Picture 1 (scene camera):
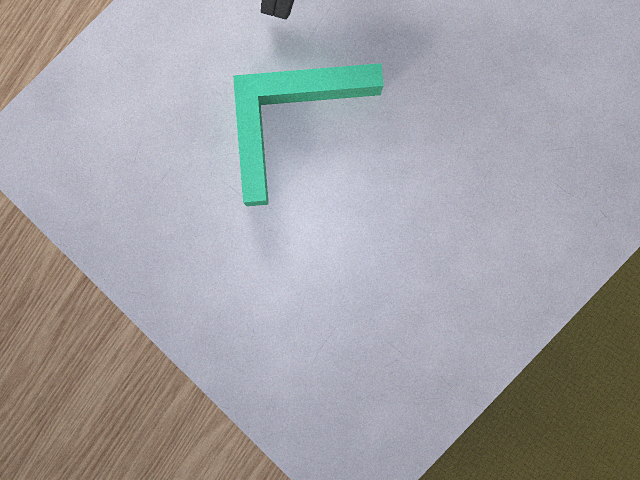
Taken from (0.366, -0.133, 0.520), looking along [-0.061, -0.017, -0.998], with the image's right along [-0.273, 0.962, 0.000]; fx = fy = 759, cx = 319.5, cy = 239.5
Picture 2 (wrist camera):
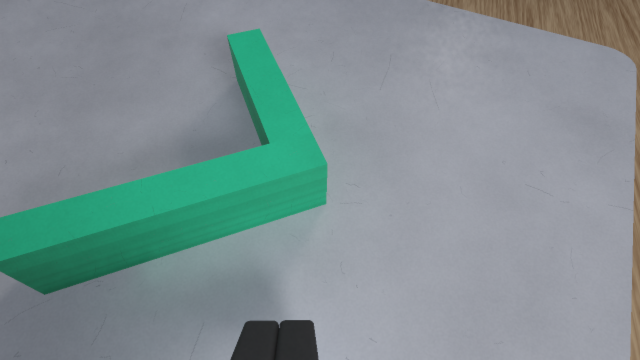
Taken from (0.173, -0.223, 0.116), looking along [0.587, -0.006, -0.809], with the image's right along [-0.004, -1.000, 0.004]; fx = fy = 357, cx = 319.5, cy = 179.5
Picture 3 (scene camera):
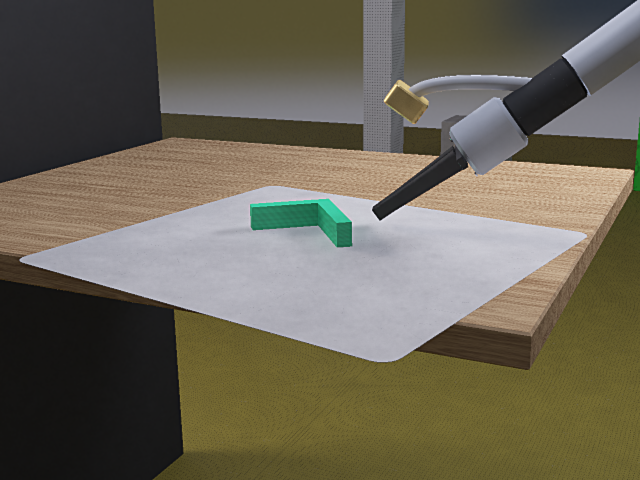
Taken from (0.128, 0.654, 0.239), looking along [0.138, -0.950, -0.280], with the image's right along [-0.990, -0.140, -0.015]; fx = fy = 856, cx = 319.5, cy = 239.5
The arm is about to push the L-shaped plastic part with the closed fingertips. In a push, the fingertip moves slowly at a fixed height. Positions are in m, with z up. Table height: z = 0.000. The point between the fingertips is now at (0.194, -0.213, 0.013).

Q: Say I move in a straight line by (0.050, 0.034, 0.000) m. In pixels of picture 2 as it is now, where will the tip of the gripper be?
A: (193, 189)

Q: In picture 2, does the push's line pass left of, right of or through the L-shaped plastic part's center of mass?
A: Left of it

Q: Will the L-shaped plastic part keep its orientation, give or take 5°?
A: No.

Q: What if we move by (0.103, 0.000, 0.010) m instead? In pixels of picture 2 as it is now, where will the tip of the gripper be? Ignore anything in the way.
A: (293, 71)

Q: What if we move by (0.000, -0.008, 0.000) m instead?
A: (310, 342)

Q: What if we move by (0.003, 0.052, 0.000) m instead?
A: (91, 331)
